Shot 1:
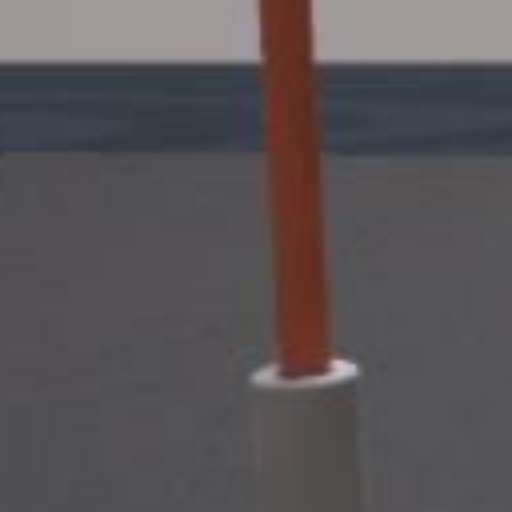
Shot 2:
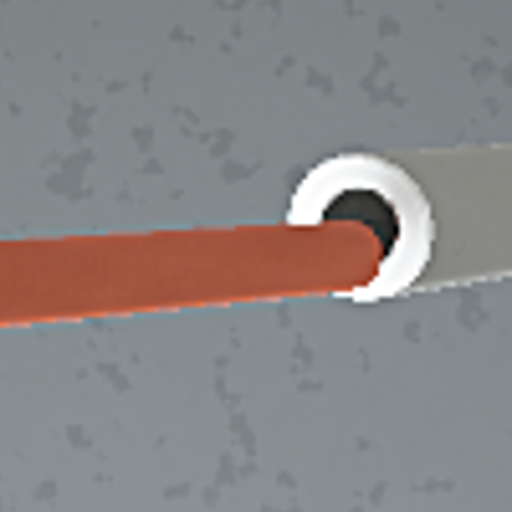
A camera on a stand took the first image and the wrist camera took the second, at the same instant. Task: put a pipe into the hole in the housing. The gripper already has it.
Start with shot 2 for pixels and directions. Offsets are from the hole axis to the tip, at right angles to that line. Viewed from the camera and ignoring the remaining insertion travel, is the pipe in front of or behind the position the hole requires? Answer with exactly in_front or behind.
behind
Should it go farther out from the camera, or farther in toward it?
Farther in toward the camera, 1 mm.
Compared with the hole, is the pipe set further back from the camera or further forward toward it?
Further back
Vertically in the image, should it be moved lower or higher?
Higher
